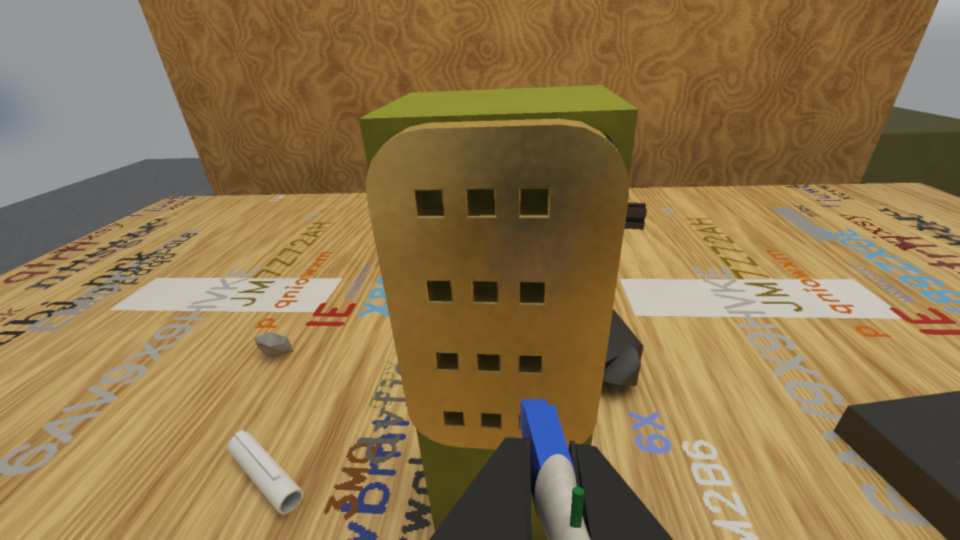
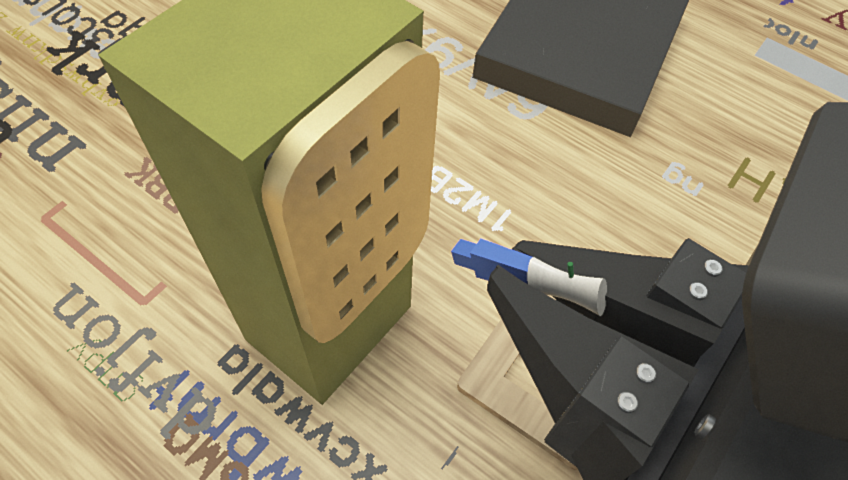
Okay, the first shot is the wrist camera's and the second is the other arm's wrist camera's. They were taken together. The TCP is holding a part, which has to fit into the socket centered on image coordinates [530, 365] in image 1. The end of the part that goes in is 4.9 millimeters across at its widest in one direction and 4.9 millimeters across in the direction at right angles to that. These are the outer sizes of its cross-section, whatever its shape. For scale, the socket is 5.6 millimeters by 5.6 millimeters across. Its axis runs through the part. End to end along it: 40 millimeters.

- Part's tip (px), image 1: (532, 410)
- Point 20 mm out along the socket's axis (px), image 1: (531, 431)
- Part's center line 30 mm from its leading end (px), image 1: (567, 537)
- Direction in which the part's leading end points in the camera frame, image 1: [-0.01, -0.17, 0.98]
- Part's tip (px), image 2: (457, 251)
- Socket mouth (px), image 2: (392, 223)
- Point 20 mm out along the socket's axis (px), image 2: (447, 262)
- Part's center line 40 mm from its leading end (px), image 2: (601, 297)
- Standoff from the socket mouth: 22.4 mm
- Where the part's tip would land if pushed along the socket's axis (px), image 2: (392, 206)
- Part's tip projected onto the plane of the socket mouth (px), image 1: (531, 336)
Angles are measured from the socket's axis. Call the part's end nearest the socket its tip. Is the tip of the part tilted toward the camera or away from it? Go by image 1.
away
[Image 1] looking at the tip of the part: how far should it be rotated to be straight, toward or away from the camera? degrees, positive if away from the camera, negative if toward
-19.7°
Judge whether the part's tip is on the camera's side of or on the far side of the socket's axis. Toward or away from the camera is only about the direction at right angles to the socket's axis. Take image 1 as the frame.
Camera's side
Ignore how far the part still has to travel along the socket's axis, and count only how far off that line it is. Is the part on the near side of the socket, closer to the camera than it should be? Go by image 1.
Yes
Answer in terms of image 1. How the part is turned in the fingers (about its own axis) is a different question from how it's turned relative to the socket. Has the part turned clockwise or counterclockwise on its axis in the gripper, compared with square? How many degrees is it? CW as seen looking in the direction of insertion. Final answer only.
Counterclockwise, 1.0°
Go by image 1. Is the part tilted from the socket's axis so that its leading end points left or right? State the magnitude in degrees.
Left, 7.5°
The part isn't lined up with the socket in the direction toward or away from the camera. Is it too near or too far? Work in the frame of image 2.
Too near
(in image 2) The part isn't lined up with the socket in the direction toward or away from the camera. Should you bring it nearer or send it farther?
Farther
